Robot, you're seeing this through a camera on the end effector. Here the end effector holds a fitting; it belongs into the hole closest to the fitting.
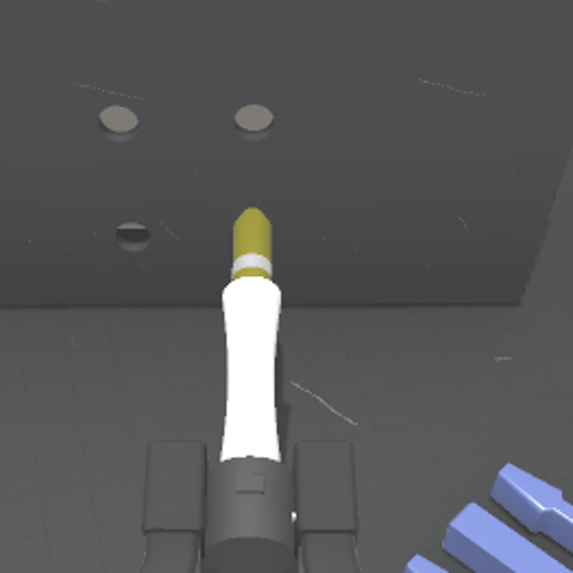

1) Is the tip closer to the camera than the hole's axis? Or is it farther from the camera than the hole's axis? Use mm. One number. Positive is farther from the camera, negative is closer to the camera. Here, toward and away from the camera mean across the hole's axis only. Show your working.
Tip at (252, 215), hole at (253, 123)
Gap along the axis ≈ 19.7 mm
Pushed straight in, it lands at (252, 137)
Its miss has a component of 14.4 px farther from the camera
Scale that way ≈ 5.08 px/mm
Offset = 14.4 / 5.08 = 2.8 mm
Final answer: 2.8
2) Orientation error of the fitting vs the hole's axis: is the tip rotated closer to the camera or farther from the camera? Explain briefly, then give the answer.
If it were straight, the fitting would be seen about 41° from end-on
It's seen about 44° from end-on
Its tail end leans 44 - 41 = 3° farther from the camera, so its tip points closer to the camera
Final answer: closer
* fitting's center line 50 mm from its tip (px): (250, 476)
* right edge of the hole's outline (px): (274, 122)
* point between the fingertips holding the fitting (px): (250, 458)
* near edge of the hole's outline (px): (253, 104)
